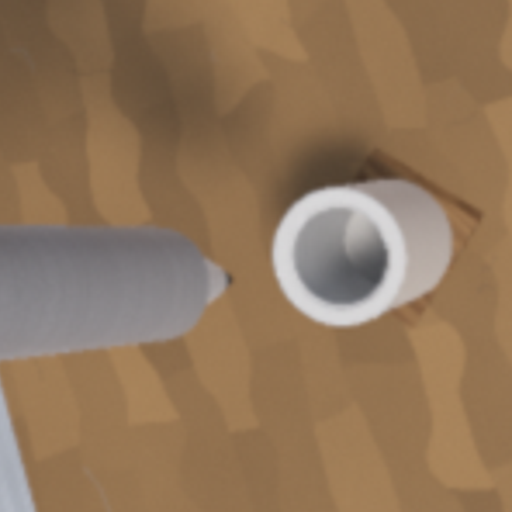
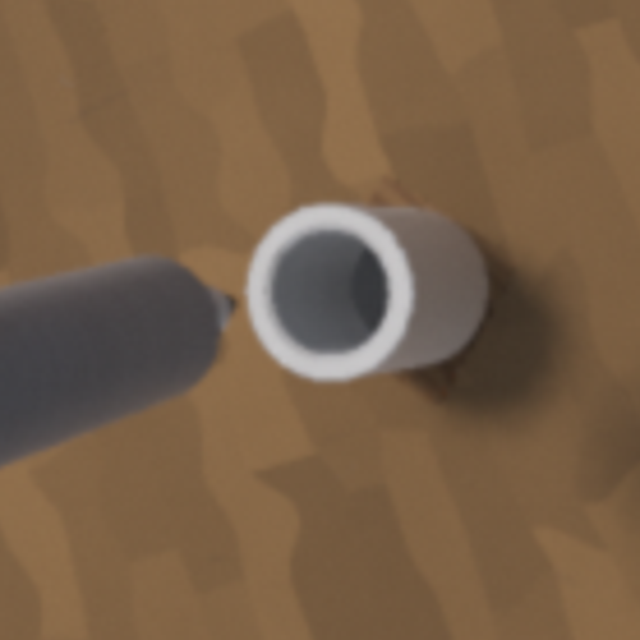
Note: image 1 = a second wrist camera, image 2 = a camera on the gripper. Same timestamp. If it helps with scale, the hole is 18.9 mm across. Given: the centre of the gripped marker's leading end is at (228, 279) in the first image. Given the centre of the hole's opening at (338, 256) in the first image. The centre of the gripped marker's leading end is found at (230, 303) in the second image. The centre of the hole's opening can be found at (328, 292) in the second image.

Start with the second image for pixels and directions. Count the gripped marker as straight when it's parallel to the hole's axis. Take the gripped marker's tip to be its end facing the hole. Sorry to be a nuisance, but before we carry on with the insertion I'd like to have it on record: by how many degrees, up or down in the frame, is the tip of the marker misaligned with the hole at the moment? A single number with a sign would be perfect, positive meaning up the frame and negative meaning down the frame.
+4°
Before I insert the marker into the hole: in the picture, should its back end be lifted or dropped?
Lifted
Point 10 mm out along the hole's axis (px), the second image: (304, 294)
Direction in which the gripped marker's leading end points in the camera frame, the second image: [0.35, -0.05, 0.93]
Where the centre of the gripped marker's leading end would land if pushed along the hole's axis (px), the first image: (315, 255)
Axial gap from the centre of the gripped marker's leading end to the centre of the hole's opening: 50 mm
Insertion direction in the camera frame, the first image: [0.40, 0.02, 0.91]
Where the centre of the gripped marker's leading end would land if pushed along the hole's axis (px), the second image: (357, 294)
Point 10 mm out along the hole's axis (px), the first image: (323, 261)
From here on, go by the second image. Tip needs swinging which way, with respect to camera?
Toward the camera.
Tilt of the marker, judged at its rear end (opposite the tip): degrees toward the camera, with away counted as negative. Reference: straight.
2°
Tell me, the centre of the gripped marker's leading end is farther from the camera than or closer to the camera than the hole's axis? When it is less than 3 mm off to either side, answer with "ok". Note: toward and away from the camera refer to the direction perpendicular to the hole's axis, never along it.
Closer
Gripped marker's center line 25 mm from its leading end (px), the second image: (160, 325)
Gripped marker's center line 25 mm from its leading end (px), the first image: (166, 283)
